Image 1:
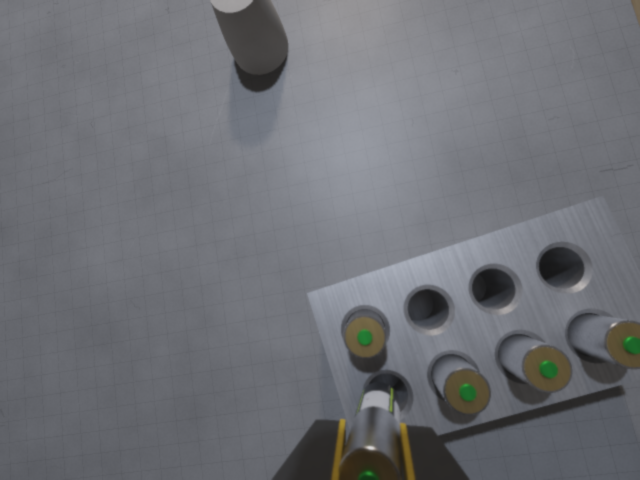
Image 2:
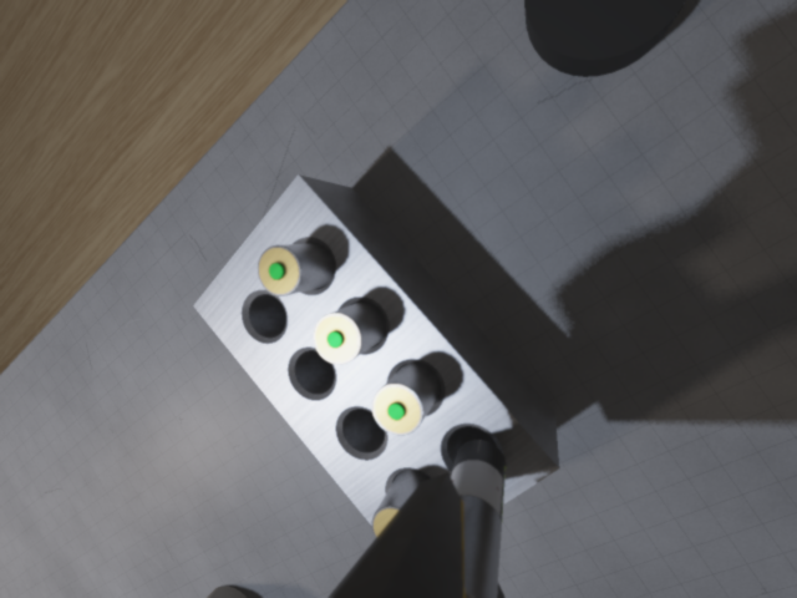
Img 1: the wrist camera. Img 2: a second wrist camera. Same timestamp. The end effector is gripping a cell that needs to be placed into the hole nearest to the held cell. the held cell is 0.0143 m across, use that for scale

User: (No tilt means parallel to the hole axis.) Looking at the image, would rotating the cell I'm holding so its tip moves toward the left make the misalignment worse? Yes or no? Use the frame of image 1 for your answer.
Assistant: No
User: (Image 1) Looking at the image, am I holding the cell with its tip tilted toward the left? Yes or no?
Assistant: No
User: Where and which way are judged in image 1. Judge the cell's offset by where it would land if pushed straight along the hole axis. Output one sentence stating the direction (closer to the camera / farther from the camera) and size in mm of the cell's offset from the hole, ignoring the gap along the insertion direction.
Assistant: The cell is 1.7 mm farther from the camera.
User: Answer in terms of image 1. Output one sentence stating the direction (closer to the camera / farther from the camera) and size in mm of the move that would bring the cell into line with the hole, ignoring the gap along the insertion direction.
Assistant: Move it 1.7 mm closer to the camera.
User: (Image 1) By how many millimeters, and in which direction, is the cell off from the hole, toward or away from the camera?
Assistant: 1.7 mm away from the camera
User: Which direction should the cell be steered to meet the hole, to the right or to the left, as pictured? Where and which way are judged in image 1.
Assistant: It should be steered to the right.
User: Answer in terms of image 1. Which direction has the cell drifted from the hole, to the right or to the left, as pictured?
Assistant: It has drifted to the left.
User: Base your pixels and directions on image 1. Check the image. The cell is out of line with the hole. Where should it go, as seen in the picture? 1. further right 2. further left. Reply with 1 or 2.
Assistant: 1
